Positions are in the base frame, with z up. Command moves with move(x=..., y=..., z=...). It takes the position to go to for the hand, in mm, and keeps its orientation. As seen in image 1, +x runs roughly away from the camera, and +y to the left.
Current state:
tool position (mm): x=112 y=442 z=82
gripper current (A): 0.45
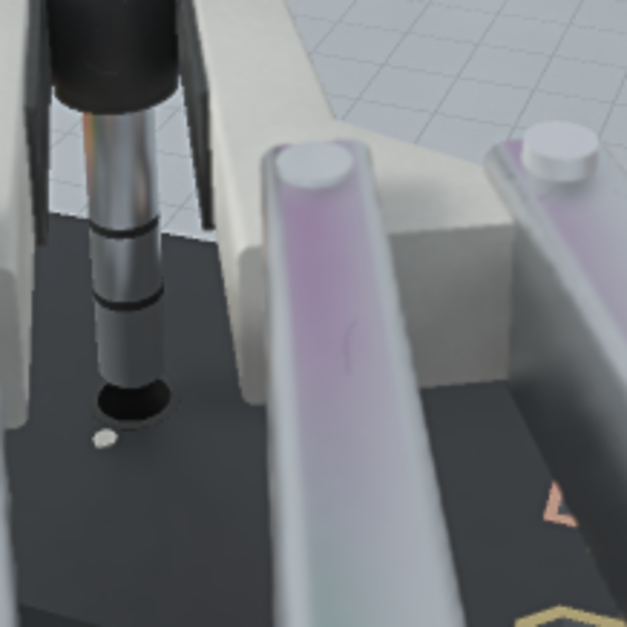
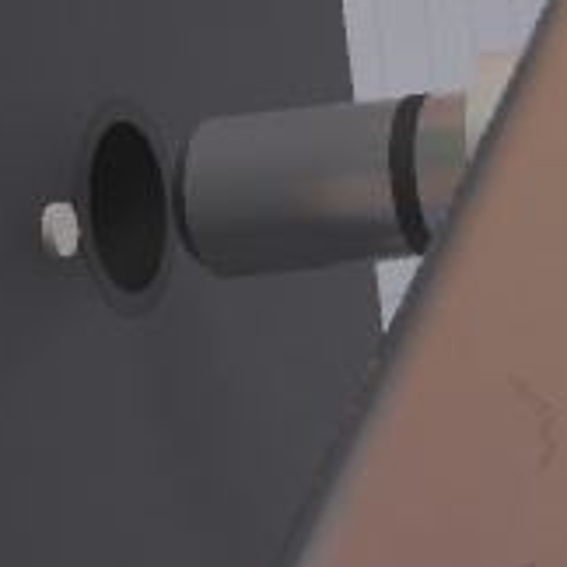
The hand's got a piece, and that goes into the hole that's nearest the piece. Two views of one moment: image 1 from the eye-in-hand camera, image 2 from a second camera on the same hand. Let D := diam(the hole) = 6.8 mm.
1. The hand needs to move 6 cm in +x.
move(x=172, y=442, z=82)

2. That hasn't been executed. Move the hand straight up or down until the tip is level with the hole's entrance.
move(x=112, y=442, z=79)
